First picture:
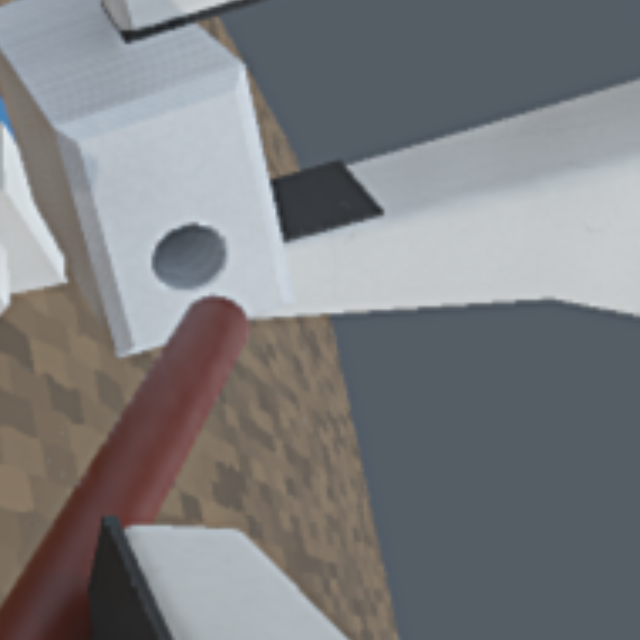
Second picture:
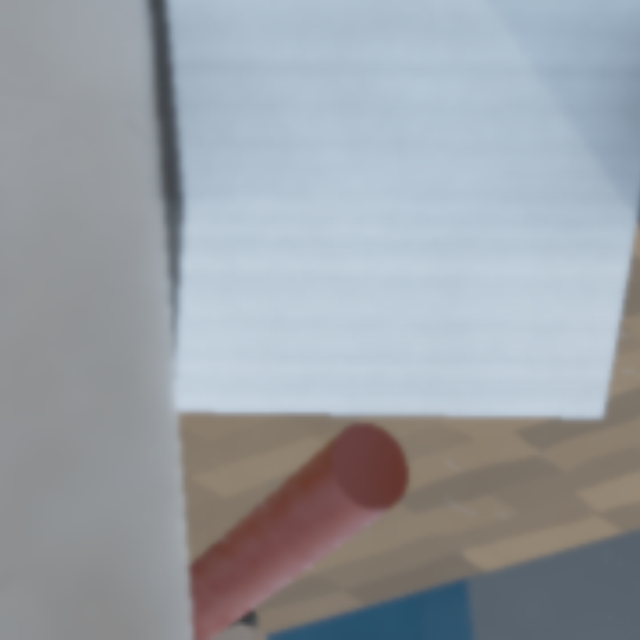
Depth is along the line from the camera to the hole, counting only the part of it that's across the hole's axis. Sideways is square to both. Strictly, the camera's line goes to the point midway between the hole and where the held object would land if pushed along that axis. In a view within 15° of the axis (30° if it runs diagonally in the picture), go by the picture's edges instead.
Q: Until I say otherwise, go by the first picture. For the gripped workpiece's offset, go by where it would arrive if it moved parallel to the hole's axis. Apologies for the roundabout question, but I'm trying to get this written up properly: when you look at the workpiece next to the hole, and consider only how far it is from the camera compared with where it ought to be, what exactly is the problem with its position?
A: It's too close to the camera
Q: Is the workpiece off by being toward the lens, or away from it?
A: Toward the lens, 1.3 mm.
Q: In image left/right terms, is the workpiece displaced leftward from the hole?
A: Yes
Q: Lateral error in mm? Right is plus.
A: -1.3 mm
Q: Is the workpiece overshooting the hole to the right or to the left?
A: left
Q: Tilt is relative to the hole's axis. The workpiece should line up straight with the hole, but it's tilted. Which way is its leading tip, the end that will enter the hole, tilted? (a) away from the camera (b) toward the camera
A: a
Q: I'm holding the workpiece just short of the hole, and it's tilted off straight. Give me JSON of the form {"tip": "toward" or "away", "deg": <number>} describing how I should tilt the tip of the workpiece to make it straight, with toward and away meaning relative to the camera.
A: {"tip": "toward", "deg": 21.1}
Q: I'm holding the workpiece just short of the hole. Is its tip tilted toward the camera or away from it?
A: Away from the camera.
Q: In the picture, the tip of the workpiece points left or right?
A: right
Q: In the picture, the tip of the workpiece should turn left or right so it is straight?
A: left
